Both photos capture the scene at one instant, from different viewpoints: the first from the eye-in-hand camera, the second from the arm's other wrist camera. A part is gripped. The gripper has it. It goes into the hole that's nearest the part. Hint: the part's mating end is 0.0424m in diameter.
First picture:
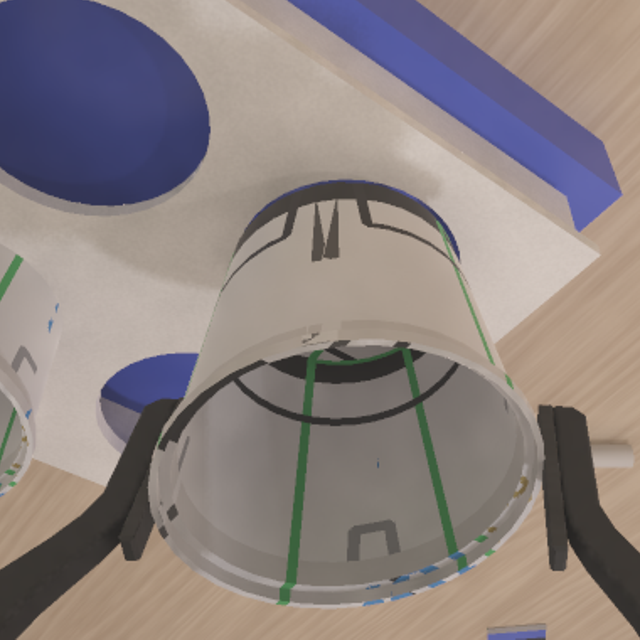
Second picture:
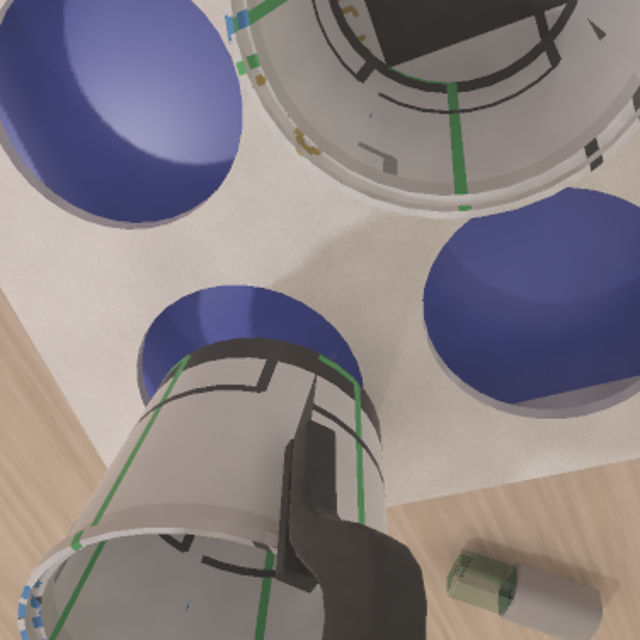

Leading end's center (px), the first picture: [344, 277]
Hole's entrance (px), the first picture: [349, 269]
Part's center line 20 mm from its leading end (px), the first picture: [347, 351]
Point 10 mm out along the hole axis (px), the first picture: [347, 304]
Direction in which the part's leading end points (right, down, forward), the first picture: [-0.13, -0.48, 0.87]
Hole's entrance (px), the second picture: [248, 389]
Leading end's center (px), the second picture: [266, 429]
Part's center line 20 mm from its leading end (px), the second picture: [246, 511]
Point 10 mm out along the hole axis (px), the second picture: [236, 418]
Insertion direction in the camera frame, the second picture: [0.16, -0.46, 0.87]
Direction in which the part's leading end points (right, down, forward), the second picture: [0.13, -0.56, 0.82]
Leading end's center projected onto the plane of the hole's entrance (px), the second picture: [275, 403]
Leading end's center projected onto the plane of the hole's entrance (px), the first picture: [347, 247]
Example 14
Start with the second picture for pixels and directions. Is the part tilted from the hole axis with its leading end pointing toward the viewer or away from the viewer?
Toward
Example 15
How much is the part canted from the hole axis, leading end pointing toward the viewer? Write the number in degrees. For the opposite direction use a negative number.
6
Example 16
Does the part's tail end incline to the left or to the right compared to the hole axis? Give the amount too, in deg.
Right, 3 degrees
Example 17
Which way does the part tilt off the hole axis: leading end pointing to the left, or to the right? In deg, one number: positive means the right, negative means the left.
-3
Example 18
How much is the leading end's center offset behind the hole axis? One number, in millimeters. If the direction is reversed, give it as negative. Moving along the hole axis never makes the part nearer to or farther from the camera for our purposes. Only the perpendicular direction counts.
1.0
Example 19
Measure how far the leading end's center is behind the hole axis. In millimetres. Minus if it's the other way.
1.0
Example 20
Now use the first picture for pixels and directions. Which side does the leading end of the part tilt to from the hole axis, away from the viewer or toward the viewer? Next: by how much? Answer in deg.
Away, 5 degrees
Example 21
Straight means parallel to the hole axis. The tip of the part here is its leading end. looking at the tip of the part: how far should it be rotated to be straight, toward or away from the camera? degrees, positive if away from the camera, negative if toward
-5°
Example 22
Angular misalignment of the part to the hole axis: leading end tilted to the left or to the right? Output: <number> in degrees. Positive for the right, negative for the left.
-4
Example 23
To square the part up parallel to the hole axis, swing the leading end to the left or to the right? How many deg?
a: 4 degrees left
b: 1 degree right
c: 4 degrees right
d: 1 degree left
c
